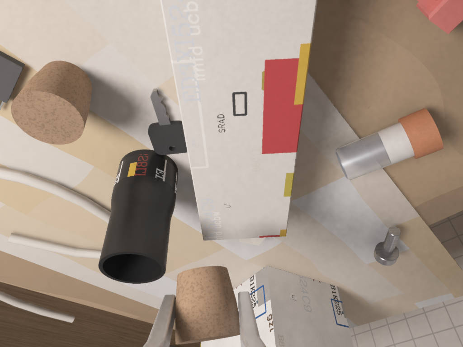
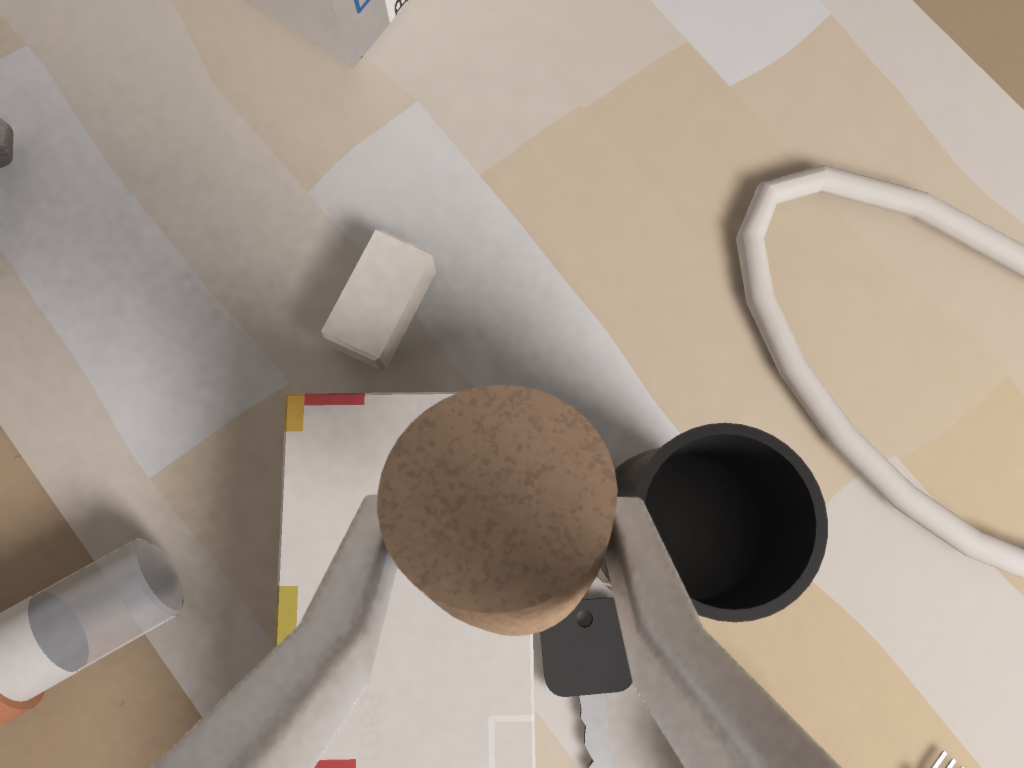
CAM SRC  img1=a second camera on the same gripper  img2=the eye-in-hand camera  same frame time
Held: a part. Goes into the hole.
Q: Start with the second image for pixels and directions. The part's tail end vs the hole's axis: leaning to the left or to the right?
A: left
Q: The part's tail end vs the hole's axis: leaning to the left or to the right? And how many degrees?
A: left, 6°
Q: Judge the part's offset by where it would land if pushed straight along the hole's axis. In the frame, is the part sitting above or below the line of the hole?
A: Below
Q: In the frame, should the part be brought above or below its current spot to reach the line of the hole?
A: Above
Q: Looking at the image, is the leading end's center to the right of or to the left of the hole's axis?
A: left
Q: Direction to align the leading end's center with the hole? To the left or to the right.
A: right
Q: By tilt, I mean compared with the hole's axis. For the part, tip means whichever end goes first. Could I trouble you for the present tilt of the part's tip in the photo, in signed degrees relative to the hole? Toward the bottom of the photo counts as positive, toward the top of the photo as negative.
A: +16°
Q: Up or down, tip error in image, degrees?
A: Down 16°
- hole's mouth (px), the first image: [132, 268]
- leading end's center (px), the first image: [202, 272]
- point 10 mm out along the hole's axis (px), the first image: [129, 288]
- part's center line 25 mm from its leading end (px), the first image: [208, 330]
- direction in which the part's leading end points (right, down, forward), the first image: [-0.14, -0.89, 0.44]
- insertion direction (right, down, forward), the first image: [-0.04, -0.74, 0.68]
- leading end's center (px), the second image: [516, 557]
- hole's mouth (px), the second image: [730, 520]
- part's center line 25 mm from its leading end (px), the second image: [498, 500]
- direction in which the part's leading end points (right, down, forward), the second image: [0.08, 0.46, 0.88]
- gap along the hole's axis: 6.7 mm
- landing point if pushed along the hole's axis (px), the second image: [515, 557]
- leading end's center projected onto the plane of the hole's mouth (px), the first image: [202, 259]
